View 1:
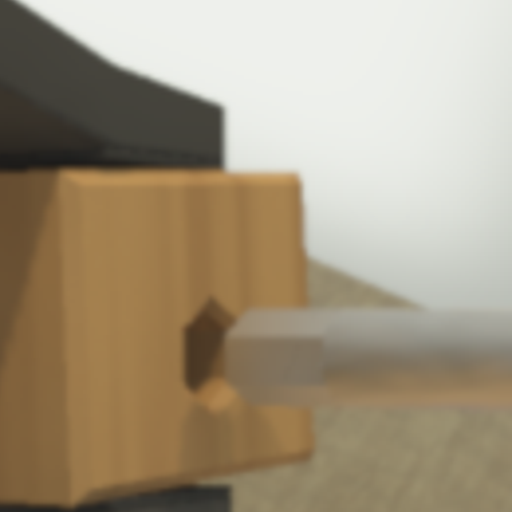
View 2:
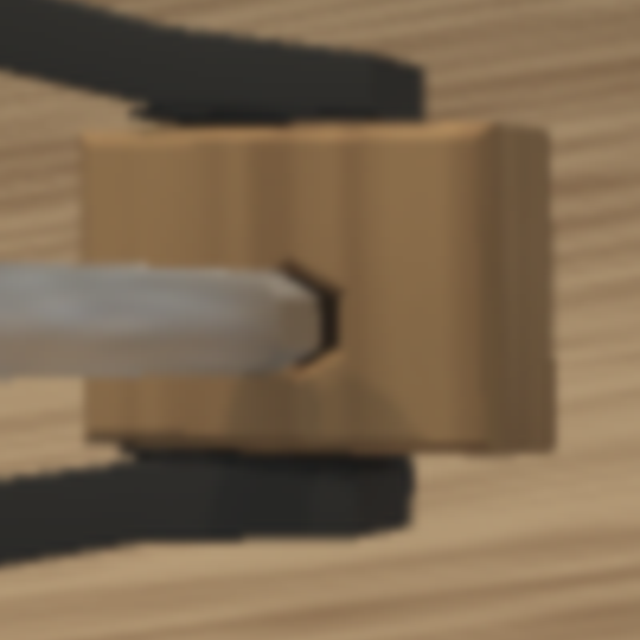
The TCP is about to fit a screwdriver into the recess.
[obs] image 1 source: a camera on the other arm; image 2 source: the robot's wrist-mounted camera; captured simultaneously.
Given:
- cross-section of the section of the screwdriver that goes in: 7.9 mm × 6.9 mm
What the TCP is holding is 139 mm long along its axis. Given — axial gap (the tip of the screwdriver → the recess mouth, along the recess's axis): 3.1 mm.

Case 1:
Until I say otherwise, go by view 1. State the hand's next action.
It's lined up and straight, so slide it straight in.
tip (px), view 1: (244, 357)
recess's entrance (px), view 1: (213, 357)
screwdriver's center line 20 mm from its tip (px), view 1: (458, 359)
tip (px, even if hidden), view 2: (278, 322)
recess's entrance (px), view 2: (291, 322)
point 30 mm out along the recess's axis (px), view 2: (150, 320)
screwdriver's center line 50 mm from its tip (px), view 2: (22, 320)
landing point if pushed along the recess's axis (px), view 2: (292, 322)
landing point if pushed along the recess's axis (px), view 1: (214, 357)
